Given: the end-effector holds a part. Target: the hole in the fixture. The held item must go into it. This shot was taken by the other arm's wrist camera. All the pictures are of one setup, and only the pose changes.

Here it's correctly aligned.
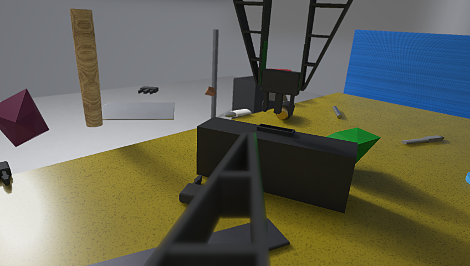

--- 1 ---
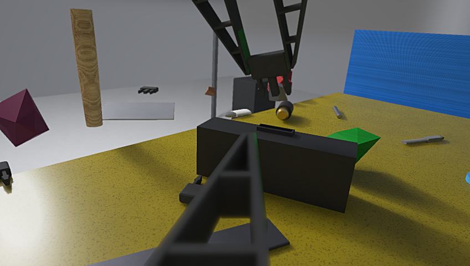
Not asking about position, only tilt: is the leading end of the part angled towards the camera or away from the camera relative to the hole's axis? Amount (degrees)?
13 degrees away
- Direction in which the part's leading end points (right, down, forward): [0.29, 0.83, 0.48]
